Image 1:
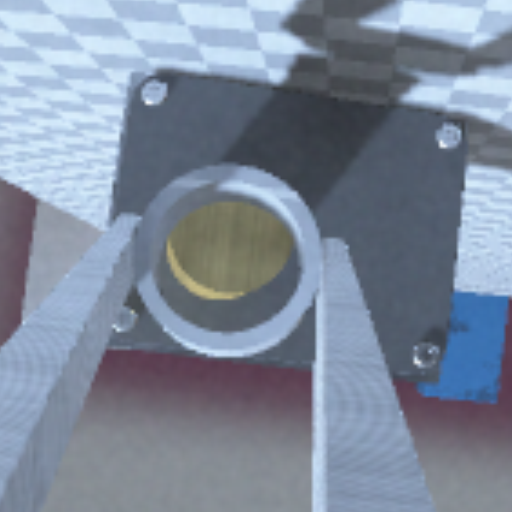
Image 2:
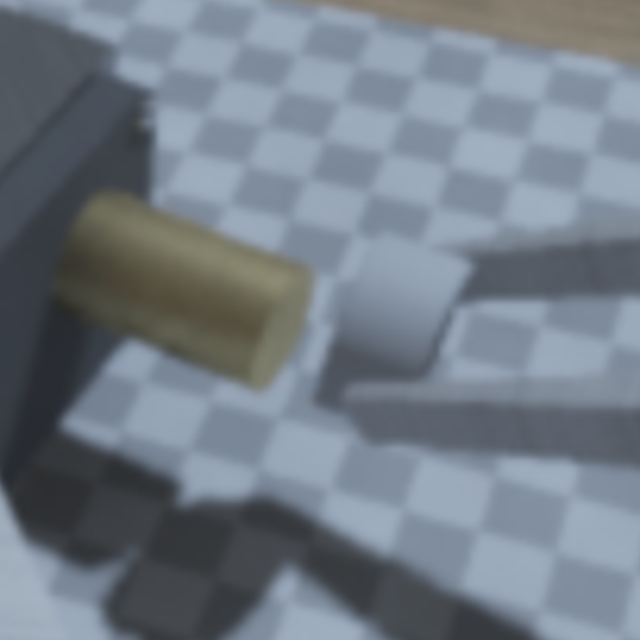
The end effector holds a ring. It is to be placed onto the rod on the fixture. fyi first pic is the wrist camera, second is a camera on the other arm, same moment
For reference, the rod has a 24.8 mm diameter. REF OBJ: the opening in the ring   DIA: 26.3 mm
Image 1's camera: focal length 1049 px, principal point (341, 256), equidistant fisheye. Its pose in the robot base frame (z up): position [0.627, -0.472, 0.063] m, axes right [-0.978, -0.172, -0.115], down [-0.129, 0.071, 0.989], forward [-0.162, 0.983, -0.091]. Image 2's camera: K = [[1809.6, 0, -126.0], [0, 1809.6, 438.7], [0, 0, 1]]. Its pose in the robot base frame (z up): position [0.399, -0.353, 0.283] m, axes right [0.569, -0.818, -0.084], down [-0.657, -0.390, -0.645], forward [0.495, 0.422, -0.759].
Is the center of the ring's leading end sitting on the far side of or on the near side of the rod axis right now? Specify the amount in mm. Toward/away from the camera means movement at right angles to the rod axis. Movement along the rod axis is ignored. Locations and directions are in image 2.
near side, 6.2 mm
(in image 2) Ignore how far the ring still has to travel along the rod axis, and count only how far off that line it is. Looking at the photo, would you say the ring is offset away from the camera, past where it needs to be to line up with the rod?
No
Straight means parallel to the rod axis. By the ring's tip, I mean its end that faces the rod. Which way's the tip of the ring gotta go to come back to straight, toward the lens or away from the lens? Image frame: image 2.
Away
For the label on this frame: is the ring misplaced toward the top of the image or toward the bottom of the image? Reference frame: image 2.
Top
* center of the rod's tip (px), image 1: (231, 230)
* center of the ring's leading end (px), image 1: (229, 270)
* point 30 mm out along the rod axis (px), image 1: (244, 213)
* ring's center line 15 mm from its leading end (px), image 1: (227, 256)
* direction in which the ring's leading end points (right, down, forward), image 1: [-0.08, 0.17, 0.98]
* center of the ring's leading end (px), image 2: (347, 319)
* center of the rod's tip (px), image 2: (284, 330)
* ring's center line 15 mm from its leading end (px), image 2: (431, 350)
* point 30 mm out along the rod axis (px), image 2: (442, 393)
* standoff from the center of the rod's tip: 11.2 mm
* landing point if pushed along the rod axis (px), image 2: (289, 296)
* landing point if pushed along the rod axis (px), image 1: (225, 273)
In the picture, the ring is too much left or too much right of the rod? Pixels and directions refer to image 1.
Too much left
